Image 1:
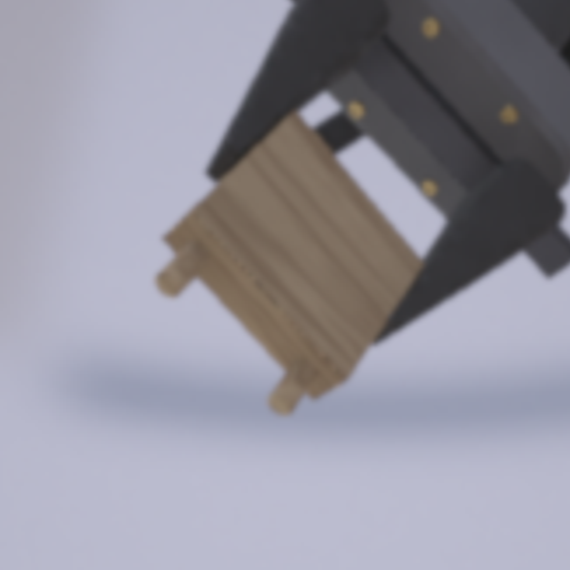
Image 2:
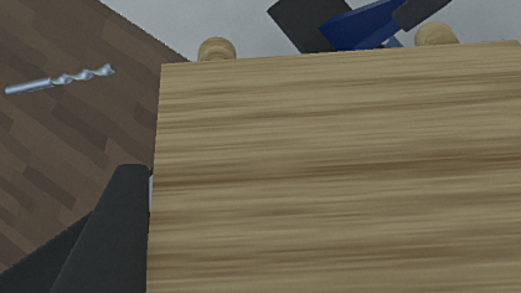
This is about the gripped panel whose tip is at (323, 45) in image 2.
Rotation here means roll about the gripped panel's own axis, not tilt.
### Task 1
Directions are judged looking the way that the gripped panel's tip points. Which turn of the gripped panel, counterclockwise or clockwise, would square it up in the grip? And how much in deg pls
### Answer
Clockwise, 5.4°
